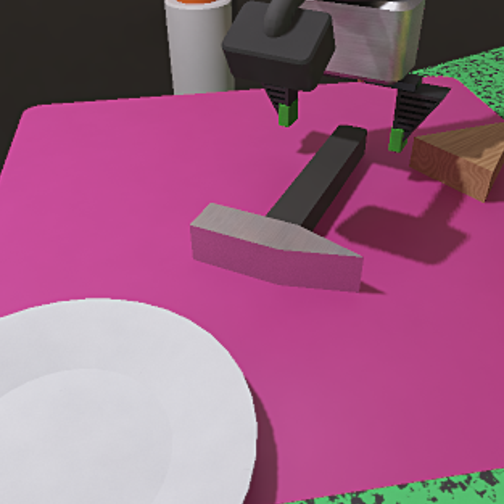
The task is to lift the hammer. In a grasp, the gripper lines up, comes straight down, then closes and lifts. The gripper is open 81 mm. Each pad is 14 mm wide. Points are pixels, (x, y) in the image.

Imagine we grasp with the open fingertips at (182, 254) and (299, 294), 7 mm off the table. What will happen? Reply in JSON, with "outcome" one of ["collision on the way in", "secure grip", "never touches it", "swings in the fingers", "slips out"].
{"outcome": "slips out"}
